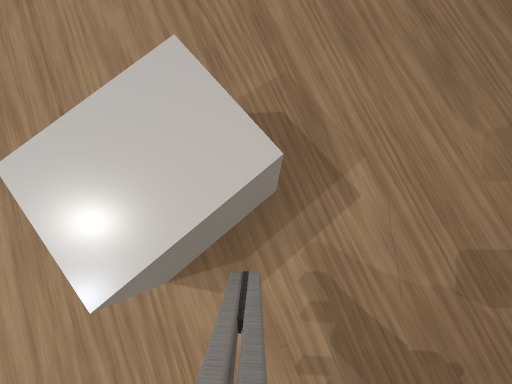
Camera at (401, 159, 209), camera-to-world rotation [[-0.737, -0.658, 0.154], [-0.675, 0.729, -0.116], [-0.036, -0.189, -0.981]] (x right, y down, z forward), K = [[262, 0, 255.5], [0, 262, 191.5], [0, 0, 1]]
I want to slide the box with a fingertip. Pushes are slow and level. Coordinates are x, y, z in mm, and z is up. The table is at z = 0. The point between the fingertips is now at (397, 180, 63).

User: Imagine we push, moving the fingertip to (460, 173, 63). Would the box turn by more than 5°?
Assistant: No.

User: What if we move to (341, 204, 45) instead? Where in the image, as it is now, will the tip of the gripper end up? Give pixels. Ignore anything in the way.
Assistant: (290, 377)

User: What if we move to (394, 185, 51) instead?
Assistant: (244, 285)
